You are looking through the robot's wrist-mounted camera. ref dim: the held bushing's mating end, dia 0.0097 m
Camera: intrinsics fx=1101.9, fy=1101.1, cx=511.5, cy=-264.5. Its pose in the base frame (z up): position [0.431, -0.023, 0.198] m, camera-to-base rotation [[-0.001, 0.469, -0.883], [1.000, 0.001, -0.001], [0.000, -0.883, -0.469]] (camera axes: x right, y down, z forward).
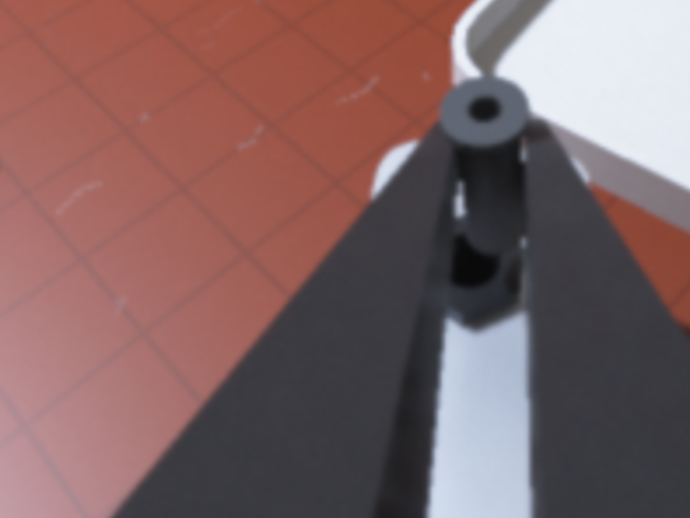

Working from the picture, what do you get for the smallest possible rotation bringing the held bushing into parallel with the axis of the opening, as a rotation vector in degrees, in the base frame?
[-4, 0, 0]
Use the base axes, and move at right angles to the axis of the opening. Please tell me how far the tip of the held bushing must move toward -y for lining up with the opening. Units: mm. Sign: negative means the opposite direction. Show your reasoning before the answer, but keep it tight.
Move to the right ≈ -4.3 mm, along [-0.04, 1.00, 0.00]
Move further from the camera ≈ 1.0 mm, along [-1.00, -0.04, 0.00]
y: -4.3 × 1.0 + 1.0 × -0.04 = -4.3 mm
So: 4.3
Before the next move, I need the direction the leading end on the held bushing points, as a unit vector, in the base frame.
[0.00, 0.06, -1.00]
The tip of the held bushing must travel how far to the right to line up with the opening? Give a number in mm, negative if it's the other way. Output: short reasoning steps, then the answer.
Leading end at [496, 226], opening at [469, 259]
Gap along the axis ≈ 8.7 mm
Pushed straight in, it lands at [497, 264]
Its miss has a component of 27.3 px to the right
Scale that way ≈ 6.3 px/mm
Offset = 27.3 / 6.3 = 4.3 mm
So: -4.3
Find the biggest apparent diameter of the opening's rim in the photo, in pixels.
64
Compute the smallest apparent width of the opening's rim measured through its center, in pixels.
56
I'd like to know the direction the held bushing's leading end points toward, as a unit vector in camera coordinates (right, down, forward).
[0.06, 0.88, 0.47]
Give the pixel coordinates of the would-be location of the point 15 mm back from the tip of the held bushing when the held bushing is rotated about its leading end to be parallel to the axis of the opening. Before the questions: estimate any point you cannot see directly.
[496, 158]
